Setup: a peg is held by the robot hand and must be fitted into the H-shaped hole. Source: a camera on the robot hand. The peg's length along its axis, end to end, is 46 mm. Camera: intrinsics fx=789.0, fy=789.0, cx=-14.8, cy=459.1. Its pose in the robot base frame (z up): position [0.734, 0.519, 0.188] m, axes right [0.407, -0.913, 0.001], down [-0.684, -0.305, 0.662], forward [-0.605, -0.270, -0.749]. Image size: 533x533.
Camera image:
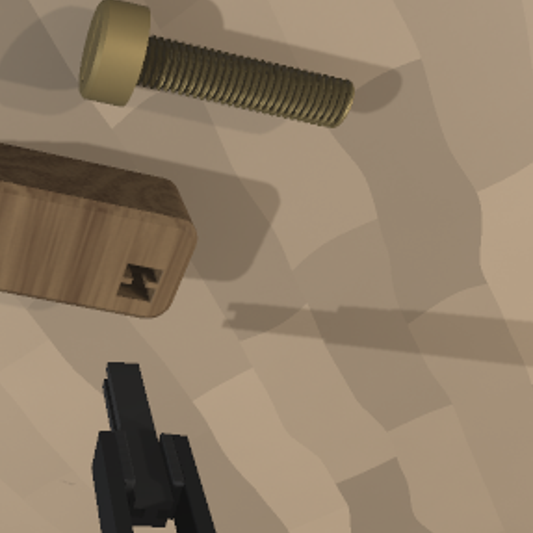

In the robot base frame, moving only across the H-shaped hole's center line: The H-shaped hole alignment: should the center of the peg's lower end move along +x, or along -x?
+x
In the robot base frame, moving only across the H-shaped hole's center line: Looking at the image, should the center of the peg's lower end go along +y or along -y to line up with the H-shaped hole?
+y
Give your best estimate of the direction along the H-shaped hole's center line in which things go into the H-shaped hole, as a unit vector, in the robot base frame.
[0.00, 0.00, -1.00]
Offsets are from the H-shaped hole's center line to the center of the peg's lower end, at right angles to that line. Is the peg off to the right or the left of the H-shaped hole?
It's off to the left.
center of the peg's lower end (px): [120, 375]
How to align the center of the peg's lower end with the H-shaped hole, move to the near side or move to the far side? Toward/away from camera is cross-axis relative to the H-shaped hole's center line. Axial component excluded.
near side
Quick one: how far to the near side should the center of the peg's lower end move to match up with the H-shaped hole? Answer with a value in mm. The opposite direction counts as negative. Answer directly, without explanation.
16.6
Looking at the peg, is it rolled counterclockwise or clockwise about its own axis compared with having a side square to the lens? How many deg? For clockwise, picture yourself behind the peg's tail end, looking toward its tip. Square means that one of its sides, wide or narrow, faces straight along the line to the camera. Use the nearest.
clockwise, 20 degrees
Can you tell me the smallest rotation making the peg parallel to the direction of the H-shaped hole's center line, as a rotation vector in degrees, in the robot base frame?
[0, 0, 0]
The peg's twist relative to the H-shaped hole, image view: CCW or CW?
CCW
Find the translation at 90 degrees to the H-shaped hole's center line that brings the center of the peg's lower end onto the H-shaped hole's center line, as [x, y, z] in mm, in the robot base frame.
[18.6, 4.4, 0.0]
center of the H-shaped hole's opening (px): [139, 283]
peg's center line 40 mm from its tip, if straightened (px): [146, 492]
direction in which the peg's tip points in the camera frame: [0.00, -0.66, 0.75]
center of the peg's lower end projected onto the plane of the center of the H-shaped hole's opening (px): [115, 351]
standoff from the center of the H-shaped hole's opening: 9.9 mm
